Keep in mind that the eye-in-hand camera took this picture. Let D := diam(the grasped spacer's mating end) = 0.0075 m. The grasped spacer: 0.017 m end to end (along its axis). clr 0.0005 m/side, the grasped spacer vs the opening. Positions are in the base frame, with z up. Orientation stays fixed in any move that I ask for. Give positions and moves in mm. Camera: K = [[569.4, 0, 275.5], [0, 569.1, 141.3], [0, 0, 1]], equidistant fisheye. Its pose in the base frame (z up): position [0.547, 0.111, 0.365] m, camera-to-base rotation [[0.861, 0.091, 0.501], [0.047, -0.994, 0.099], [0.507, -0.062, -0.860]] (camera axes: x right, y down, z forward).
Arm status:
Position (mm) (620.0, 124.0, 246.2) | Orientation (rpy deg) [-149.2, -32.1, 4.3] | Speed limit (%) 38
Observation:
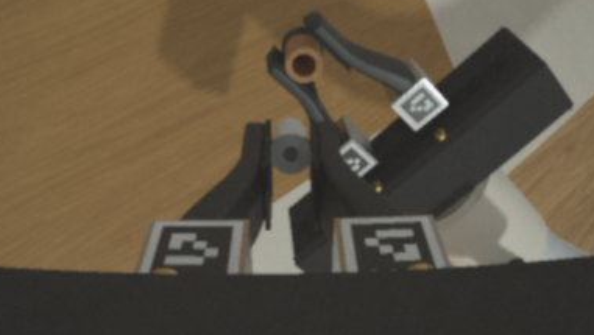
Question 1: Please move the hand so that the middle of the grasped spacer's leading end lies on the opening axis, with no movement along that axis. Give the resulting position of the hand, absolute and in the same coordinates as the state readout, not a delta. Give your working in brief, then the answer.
Now at (620.0, 124.0, 246.2)
Move by (5.3, -2.0, 1.5)
x: 620.0 + 5.3 = 625.3
y: 124.0 - 2.0 = 122.0
z: 246.2 + 1.5 = 247.7
=> (625.3, 122.0, 247.7)

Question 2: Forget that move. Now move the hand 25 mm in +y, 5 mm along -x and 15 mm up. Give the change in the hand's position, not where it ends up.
(-5.0, 25.0, 15.0)
